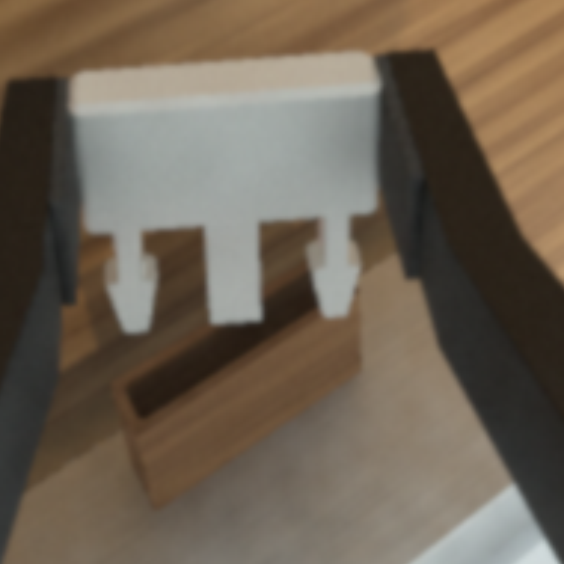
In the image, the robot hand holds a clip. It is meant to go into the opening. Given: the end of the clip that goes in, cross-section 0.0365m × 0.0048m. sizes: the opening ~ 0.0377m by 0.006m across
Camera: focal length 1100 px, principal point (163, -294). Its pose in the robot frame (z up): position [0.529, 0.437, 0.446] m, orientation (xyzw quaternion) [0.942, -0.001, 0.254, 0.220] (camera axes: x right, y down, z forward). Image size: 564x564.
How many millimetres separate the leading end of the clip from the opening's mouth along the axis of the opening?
11.8 mm
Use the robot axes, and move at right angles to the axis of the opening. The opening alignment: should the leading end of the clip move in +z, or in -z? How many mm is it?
2.3 mm -z
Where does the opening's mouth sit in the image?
(237, 336)
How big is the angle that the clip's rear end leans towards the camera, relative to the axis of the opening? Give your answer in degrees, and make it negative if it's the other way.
-7
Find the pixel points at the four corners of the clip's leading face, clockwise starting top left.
(123, 302), (342, 286), (348, 315), (123, 332)
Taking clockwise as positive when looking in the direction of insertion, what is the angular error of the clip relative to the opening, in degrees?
26°
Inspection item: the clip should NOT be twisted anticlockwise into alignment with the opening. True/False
False
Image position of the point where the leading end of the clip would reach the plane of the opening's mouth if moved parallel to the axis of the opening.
(240, 352)
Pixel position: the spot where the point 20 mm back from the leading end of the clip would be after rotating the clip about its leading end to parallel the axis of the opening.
(223, 228)
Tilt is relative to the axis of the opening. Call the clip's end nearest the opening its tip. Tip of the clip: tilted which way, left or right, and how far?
4° to the left
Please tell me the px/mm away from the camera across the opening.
6.5
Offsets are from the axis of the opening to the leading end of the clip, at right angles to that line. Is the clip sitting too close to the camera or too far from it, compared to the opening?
Too close
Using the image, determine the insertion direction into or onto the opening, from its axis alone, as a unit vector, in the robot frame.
[0.25, -0.97, 0.00]
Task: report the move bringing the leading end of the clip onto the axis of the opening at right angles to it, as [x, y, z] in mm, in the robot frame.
[0.9, 0.2, -2.3]
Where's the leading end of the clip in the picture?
(234, 309)
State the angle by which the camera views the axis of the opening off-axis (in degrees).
29
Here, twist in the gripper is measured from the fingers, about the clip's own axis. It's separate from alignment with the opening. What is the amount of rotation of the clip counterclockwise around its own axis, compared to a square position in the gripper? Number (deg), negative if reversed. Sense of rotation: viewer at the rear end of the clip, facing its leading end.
0
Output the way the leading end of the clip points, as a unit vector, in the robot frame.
[0.15, -0.99, 0.08]
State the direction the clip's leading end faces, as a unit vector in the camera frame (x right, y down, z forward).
[0.06, 0.91, 0.42]
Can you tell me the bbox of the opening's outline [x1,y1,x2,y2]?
[121, 257, 348, 423]
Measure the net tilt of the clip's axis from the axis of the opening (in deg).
8
